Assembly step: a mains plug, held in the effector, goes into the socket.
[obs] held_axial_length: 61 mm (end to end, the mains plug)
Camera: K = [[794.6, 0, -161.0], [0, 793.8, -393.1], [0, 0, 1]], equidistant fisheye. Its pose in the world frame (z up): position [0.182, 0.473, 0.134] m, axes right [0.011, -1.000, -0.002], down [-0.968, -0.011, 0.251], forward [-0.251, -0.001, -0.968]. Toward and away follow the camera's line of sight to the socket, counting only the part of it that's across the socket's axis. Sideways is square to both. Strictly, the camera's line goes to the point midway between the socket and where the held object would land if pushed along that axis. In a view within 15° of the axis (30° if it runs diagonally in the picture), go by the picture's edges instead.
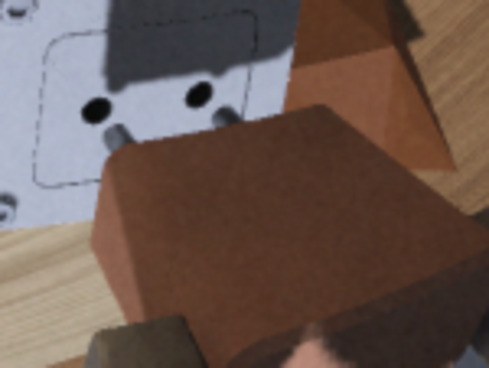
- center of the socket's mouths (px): (149, 103)
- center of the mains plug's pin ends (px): (169, 124)
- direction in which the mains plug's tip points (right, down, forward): [-0.01, 0.11, 0.99]
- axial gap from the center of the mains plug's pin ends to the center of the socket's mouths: 0.0086 m
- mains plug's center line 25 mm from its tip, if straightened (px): (234, 206)
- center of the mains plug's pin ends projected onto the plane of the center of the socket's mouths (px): (150, 101)
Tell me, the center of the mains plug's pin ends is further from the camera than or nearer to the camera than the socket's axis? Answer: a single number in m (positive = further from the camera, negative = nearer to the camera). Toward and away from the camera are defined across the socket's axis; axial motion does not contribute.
-0.0002
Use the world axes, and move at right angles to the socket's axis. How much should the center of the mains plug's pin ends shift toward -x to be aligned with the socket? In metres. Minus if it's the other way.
0.0004
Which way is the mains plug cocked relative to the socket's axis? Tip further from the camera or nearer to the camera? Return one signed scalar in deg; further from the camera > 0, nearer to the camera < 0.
0.1
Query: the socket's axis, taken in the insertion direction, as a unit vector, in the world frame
[-0.35, 0.00, -0.94]
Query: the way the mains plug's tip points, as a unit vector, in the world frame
[-0.35, 0.00, -0.94]
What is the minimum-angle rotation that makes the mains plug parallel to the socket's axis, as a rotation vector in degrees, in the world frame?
[0, 0, 0]
